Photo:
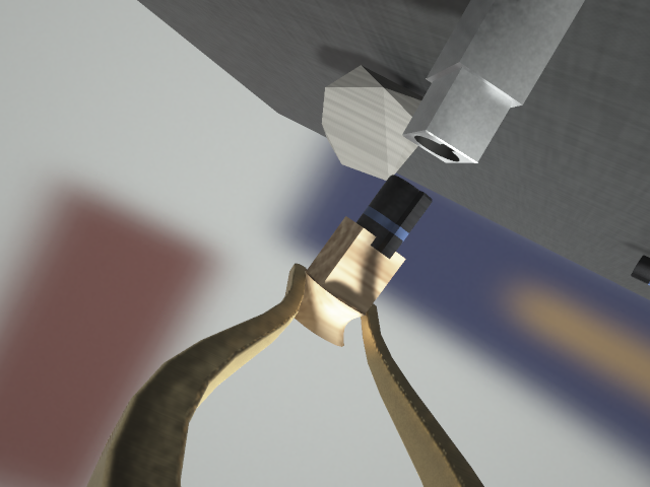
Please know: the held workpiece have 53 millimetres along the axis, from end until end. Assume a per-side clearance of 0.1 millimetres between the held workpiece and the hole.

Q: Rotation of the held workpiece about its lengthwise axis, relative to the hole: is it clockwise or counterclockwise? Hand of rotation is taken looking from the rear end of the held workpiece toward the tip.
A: Clockwise

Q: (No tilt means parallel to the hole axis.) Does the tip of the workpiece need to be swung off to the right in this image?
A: No.

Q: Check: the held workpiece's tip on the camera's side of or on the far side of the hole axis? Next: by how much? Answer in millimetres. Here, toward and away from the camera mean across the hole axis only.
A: Far side, 1.6 mm

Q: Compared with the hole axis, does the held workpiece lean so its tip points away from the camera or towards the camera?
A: Away
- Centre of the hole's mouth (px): (436, 148)
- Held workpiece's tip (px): (411, 188)
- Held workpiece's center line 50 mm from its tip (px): (318, 315)
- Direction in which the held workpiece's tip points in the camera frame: [0.58, -0.81, -0.06]
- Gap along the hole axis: 14.2 mm
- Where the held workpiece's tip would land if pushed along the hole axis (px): (434, 148)
